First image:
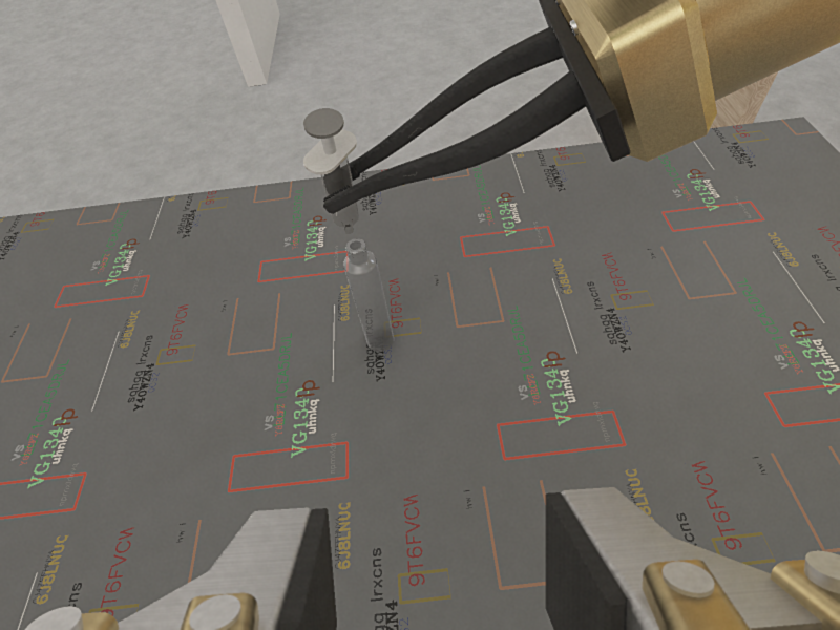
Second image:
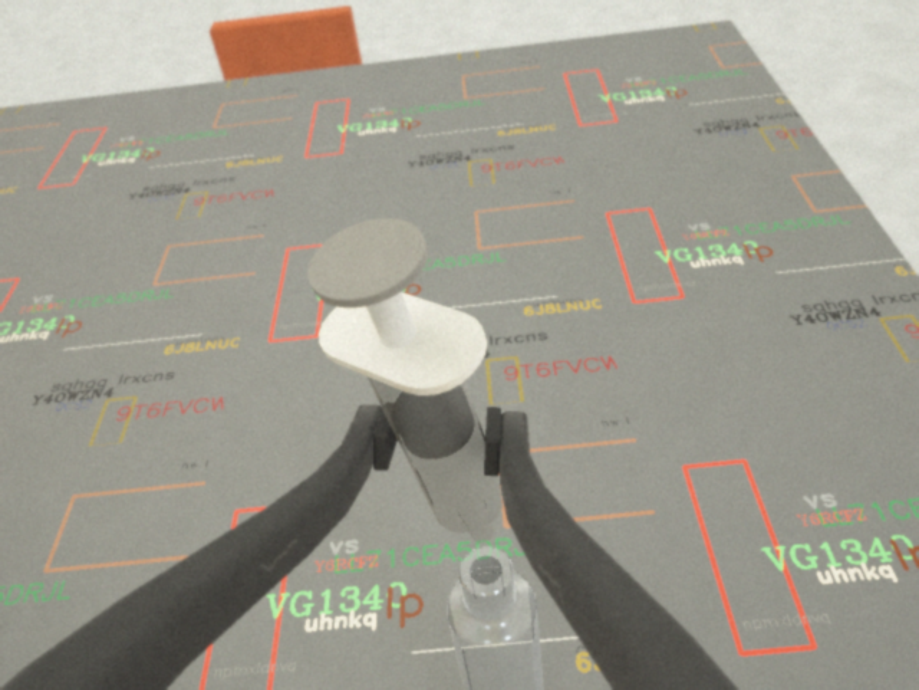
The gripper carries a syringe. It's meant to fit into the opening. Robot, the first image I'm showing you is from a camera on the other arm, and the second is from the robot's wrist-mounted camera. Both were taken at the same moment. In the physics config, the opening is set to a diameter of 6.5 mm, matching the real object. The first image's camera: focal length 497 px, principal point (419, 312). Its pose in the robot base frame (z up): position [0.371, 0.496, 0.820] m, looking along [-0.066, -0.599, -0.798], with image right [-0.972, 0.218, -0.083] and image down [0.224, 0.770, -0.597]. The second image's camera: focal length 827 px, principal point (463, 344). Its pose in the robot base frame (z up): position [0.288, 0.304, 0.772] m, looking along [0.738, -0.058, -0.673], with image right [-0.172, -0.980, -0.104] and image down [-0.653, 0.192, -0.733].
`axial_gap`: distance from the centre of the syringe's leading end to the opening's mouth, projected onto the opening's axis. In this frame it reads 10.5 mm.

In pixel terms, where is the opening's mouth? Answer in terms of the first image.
(355, 245)

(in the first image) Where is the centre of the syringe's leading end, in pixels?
(349, 231)

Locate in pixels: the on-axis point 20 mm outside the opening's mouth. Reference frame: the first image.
(348, 217)

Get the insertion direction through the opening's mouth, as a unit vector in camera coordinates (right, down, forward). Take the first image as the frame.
[0.08, 0.60, 0.80]

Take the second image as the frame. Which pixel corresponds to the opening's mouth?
(485, 569)

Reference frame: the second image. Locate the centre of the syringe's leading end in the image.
(482, 533)

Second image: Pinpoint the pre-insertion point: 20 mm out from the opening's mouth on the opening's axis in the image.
(476, 509)

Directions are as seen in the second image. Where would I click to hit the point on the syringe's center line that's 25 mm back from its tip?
(450, 456)

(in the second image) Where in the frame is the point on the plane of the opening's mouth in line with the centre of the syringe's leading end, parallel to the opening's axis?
(487, 563)

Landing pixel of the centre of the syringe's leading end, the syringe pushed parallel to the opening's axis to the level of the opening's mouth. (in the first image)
(353, 245)

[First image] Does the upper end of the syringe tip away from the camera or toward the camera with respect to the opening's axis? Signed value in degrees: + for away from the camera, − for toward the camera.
-8

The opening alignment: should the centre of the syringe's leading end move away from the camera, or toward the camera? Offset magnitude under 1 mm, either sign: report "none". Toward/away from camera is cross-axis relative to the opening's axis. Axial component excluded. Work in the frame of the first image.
none

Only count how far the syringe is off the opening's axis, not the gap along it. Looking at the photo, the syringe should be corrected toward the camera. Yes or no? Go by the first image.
Yes
